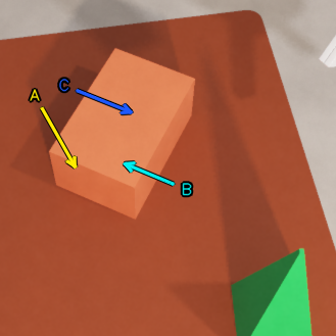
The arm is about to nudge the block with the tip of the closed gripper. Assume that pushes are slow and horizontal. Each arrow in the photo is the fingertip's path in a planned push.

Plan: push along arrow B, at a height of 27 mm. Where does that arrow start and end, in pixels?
From [172, 183] to [125, 163]

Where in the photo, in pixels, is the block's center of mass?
[125, 132]

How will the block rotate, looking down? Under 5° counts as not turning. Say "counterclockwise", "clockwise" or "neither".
clockwise
